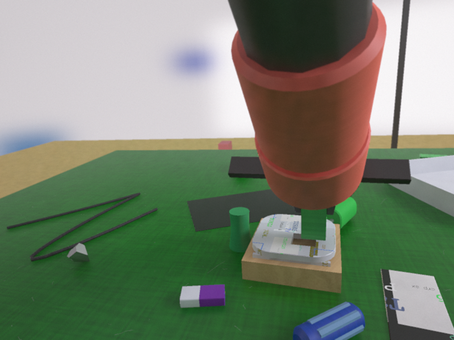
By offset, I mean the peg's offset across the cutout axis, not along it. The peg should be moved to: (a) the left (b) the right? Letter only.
a
